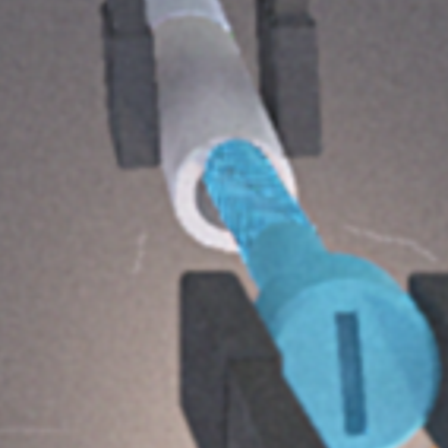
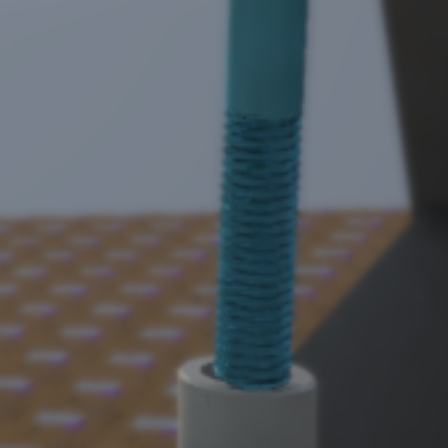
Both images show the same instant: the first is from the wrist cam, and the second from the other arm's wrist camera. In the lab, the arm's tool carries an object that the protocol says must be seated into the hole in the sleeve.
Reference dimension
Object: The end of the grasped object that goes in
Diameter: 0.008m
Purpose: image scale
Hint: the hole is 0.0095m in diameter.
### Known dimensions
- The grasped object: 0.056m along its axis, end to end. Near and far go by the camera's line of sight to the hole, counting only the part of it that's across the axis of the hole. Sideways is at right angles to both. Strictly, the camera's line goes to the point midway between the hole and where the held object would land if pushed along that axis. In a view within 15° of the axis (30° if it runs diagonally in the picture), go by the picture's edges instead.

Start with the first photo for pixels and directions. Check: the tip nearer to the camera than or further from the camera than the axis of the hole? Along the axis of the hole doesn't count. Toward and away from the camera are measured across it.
nearer

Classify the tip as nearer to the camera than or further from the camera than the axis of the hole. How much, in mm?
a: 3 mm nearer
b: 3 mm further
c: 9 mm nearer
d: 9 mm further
a

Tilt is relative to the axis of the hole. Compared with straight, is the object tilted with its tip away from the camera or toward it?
It's tilted with its tip away from the camera.
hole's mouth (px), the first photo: (234, 194)
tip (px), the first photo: (236, 171)
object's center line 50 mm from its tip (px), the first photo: (336, 346)
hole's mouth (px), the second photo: (246, 372)
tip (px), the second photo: (251, 373)
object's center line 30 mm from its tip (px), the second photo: (264, 95)
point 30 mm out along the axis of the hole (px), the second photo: (243, 88)
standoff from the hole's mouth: 1 mm
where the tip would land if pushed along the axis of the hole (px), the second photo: (251, 381)
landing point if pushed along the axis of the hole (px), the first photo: (235, 168)
